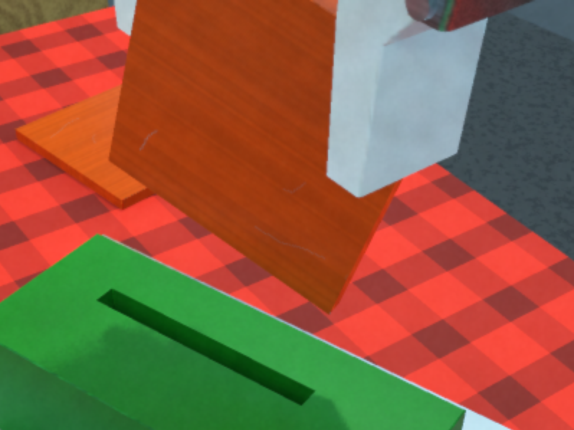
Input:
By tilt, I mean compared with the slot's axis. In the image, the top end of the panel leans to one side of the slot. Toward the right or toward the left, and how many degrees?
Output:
Toward the right, 13°
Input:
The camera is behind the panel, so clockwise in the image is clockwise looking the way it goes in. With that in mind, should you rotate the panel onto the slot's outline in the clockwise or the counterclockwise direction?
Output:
Rotate it in the clockwise direction.
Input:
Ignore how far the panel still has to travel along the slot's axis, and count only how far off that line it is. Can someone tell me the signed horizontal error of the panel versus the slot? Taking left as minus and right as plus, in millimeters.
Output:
+6.0 mm
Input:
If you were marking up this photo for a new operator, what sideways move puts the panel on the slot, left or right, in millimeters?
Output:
Left, 6.0 mm
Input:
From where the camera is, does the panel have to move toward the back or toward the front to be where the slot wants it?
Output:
front
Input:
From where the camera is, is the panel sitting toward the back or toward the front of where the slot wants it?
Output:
back
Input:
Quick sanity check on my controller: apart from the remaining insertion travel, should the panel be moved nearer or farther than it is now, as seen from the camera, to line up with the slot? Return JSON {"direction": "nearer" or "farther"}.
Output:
{"direction": "nearer"}
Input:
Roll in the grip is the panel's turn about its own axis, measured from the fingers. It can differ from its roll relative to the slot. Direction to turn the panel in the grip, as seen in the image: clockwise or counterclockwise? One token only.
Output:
clockwise
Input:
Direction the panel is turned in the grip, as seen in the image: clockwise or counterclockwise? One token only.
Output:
counterclockwise
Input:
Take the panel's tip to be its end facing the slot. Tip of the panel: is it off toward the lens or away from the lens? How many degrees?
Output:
Away from the lens, 12°
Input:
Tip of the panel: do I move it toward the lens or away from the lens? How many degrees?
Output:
Toward the lens, 12°
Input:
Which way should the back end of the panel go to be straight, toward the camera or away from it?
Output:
Away from the camera, by 12°.
